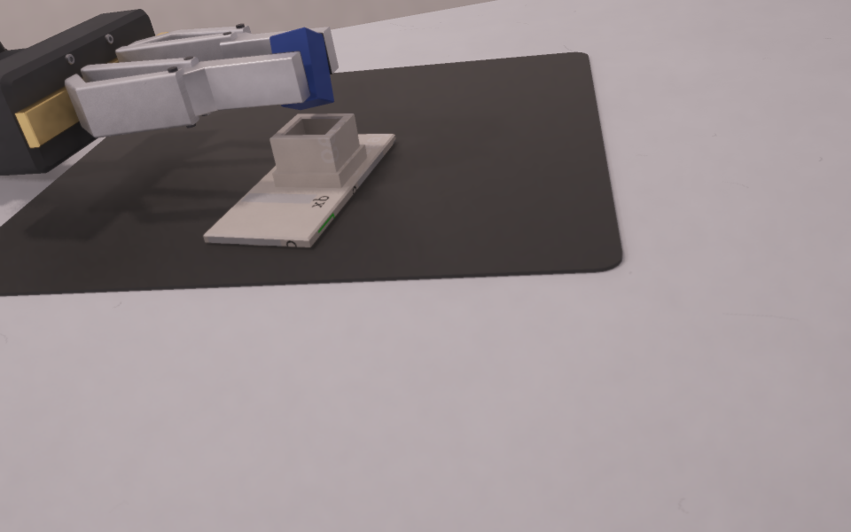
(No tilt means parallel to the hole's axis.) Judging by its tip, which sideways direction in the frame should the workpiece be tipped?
Right

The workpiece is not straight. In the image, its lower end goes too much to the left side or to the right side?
left

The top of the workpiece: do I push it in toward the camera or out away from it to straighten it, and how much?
In toward the camera, 27.9 degrees

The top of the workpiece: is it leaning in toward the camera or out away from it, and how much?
Out away from the camera, 27.9 degrees
